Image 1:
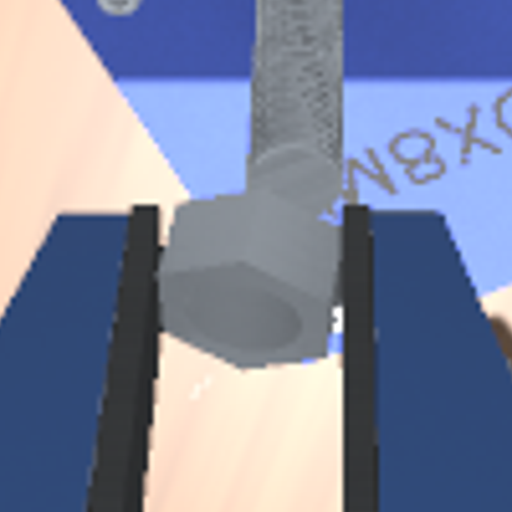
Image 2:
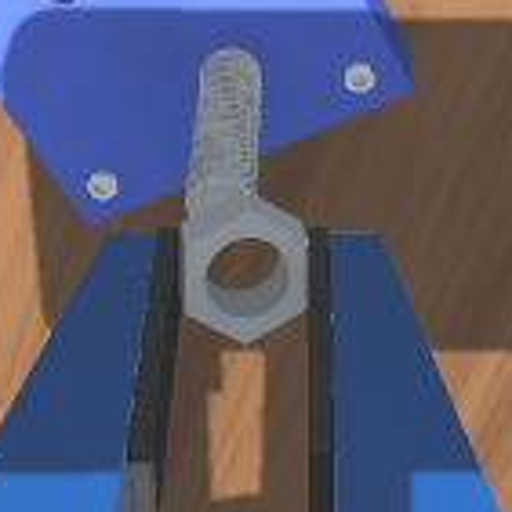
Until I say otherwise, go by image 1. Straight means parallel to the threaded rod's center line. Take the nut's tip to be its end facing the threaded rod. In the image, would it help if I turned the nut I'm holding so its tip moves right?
No
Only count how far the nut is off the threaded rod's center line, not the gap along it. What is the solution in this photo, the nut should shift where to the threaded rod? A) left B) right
B
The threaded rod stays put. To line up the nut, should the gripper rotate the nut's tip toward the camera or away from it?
Rotate the tip 17° away from the camera.
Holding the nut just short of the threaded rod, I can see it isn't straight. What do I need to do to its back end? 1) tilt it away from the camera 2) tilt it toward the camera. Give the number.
2
